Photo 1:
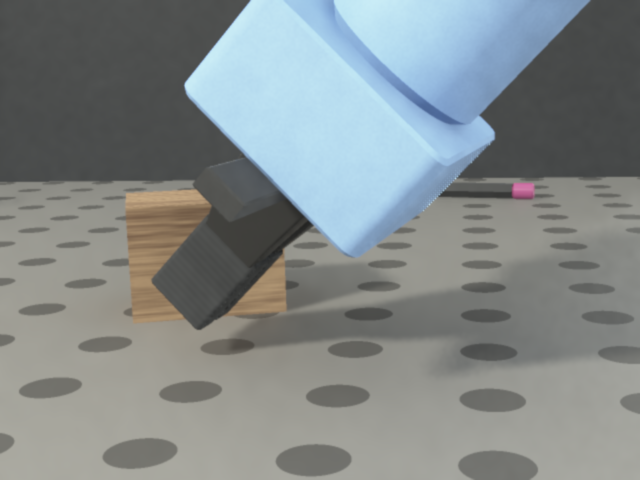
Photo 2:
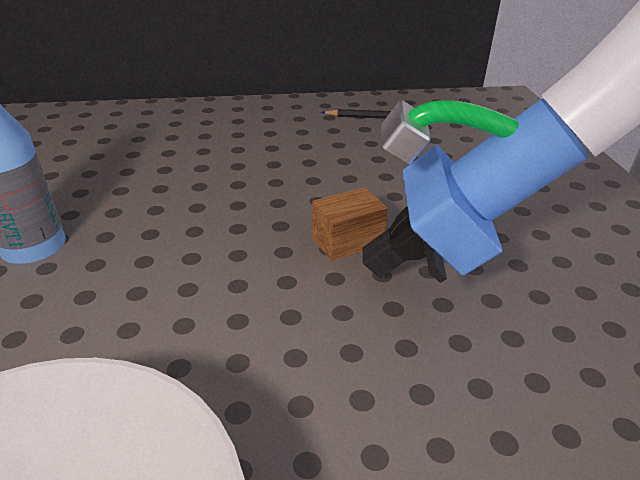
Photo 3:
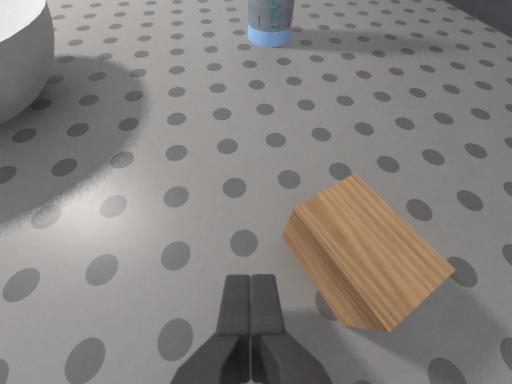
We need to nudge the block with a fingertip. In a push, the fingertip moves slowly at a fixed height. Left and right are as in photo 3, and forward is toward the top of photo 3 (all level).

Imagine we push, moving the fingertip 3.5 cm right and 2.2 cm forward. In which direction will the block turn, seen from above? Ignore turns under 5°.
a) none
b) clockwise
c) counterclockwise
b

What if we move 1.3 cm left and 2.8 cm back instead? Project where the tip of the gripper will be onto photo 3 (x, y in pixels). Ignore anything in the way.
(215, 376)

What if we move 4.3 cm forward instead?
(251, 208)

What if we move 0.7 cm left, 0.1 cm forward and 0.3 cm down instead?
(235, 292)

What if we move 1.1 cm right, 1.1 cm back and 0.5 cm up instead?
(277, 325)
